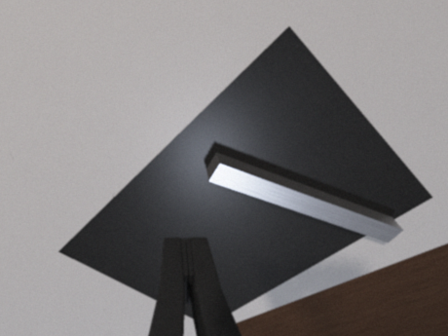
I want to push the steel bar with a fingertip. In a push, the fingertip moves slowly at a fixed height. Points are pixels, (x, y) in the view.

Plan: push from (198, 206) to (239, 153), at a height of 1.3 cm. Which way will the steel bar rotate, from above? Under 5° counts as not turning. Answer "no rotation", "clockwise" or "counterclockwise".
clockwise

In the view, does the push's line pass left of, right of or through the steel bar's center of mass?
Left of it

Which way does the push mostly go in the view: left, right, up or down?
up
